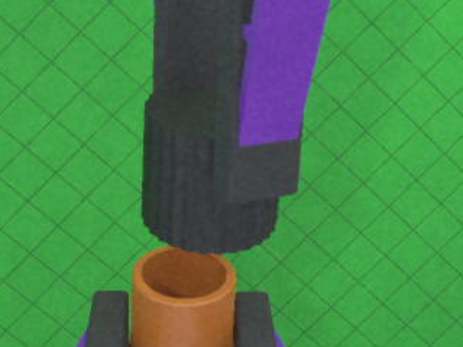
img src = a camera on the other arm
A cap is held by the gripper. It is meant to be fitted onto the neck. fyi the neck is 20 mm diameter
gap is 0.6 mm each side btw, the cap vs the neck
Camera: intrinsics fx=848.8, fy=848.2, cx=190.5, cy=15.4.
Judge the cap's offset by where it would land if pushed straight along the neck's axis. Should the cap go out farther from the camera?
No

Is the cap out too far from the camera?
Yes

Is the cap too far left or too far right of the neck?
right

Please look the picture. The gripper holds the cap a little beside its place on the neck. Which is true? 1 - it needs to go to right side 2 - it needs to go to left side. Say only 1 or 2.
2
